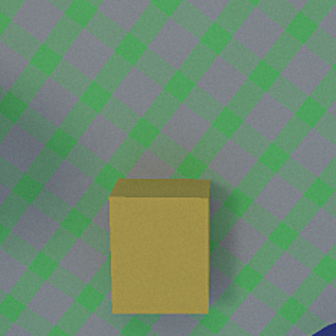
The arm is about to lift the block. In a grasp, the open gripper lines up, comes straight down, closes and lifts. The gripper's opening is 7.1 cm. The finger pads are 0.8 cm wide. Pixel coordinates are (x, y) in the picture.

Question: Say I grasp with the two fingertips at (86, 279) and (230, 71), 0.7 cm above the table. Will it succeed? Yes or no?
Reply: No
